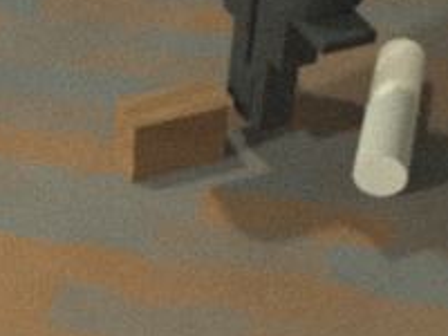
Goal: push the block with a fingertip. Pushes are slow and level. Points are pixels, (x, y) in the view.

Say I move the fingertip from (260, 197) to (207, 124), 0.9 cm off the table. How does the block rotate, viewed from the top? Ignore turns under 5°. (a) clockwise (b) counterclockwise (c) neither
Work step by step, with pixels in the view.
In the view, it goes mostly up.
The center of mass is at (170, 130). Projected to the push's height, it's at (169, 142).
The push's line passes right of the center of mass.
Pushing up, right of the center of mass, turns it counterclockwise.
Answer: b
